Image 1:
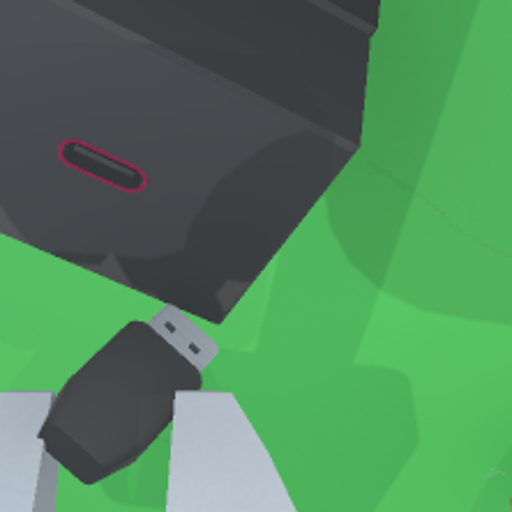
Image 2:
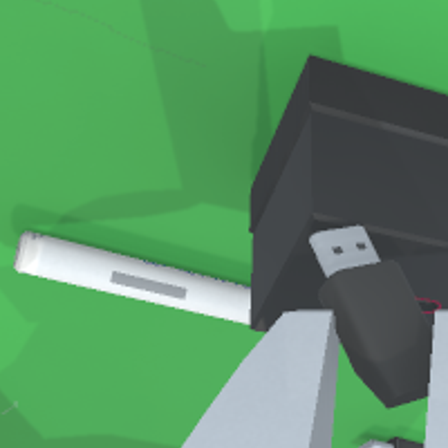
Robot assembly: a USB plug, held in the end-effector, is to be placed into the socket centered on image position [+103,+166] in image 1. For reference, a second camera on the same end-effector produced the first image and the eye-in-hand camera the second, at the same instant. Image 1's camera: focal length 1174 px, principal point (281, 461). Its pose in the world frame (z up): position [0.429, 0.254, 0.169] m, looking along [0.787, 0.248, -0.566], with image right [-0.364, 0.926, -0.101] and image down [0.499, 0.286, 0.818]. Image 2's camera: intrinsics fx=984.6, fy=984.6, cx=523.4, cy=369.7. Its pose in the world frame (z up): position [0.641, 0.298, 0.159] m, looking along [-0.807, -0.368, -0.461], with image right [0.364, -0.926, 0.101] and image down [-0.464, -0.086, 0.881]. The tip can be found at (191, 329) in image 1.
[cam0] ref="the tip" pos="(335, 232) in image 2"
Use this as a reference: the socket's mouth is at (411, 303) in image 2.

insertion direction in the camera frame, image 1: [0.10, -0.82, 0.57]
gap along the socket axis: 2 mm
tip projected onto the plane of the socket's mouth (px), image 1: (193, 317)
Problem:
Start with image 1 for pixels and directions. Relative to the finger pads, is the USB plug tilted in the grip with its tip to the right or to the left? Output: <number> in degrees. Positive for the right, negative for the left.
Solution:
26.6
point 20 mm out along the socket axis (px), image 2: (418, 418)
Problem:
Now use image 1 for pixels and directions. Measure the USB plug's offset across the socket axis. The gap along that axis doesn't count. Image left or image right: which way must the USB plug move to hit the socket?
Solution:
Image left
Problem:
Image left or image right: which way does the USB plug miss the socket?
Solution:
Image right
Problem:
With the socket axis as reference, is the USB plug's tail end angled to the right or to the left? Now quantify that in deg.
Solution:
left, 23.6°
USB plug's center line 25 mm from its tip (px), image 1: (70, 453)
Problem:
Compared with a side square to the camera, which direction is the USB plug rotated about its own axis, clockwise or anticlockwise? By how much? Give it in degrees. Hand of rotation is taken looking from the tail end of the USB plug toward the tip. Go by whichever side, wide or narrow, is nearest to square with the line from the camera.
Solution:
anticlockwise, 3.2°
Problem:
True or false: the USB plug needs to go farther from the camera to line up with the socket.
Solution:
False
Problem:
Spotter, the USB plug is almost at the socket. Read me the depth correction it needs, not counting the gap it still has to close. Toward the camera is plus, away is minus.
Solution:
+20 mm
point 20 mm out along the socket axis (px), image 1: (62, 310)
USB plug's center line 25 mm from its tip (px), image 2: (414, 394)
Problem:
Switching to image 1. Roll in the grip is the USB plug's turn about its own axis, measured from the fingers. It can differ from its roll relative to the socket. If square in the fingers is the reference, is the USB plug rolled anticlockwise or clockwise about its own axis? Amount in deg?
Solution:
clockwise, 34.1°
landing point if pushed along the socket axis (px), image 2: (335, 221)
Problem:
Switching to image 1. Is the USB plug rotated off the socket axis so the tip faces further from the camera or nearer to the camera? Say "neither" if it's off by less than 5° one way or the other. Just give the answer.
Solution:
further
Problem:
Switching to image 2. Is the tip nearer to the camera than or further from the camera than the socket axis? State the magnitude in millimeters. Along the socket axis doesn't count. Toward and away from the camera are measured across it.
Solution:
nearer, 21 mm
